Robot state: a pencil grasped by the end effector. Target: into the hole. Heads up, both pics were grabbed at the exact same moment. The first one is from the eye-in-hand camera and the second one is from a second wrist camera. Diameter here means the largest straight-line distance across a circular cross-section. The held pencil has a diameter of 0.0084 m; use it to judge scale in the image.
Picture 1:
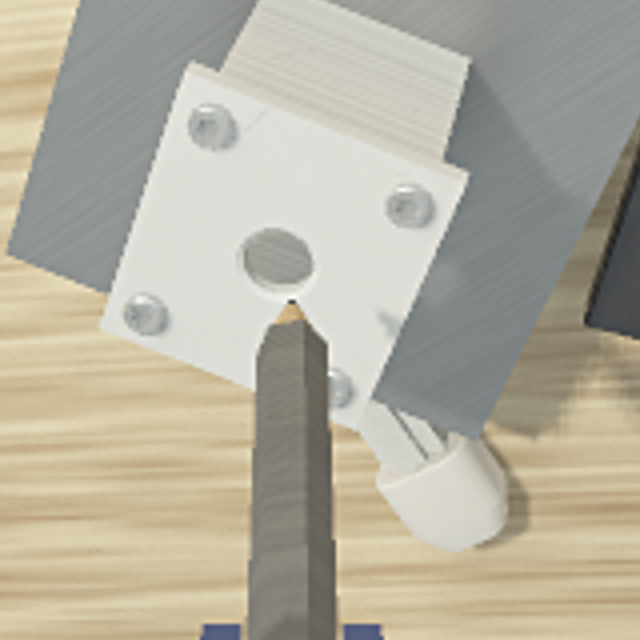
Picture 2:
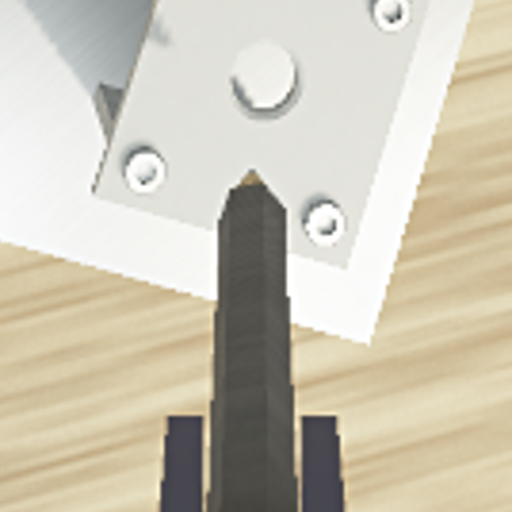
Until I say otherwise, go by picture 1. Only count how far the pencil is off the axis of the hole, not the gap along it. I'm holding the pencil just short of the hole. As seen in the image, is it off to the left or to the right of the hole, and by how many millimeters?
To the right, 3.4 mm
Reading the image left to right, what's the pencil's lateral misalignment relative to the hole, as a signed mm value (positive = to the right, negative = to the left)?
+3.4 mm
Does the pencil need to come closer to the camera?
No.
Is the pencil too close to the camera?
Yes.
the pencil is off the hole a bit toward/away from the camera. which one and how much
toward, 7.5 mm
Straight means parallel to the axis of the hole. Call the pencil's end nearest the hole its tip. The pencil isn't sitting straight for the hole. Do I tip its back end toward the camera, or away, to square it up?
Away
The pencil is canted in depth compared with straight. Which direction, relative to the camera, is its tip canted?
Away from the camera
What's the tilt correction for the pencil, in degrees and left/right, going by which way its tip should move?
9.0° right
